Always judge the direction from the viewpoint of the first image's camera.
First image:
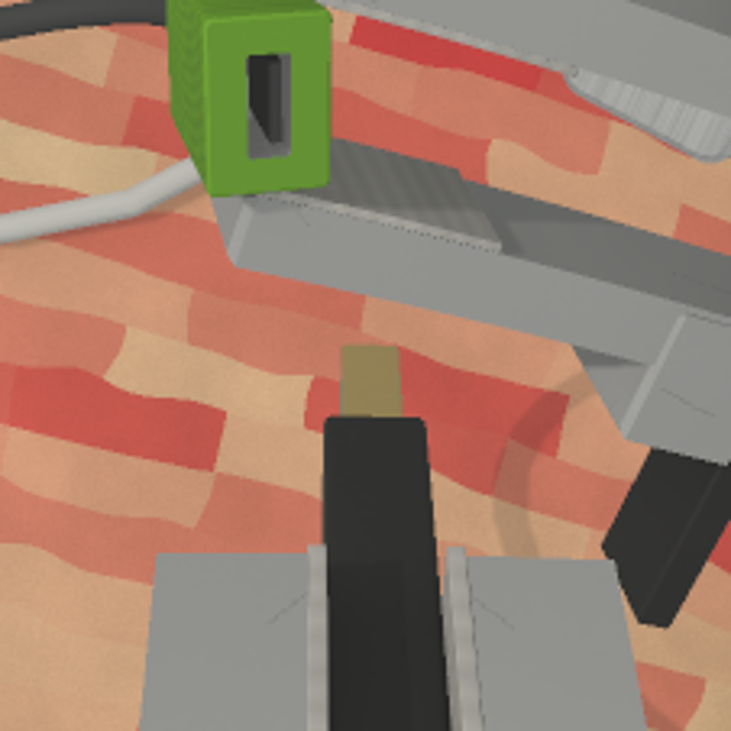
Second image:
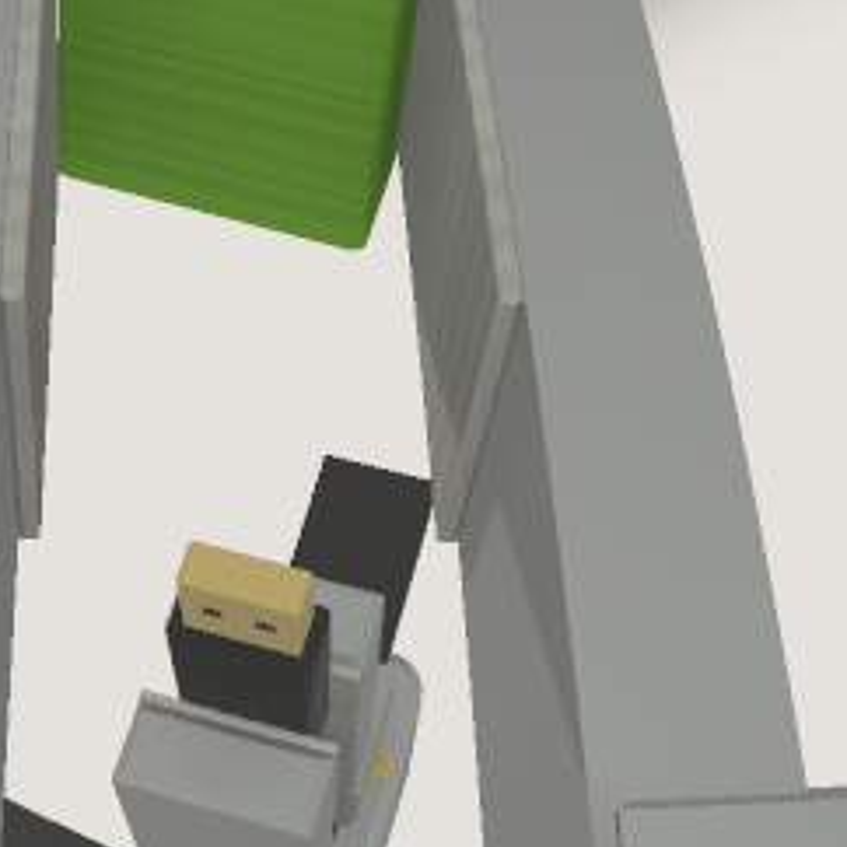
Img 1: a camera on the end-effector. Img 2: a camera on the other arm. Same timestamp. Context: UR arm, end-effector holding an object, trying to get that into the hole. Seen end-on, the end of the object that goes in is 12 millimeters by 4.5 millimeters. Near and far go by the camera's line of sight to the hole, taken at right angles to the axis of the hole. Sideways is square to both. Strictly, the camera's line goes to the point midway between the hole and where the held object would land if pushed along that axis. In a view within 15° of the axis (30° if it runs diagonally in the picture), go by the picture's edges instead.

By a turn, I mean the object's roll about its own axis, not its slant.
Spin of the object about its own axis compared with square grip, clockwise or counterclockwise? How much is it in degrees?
0.0°
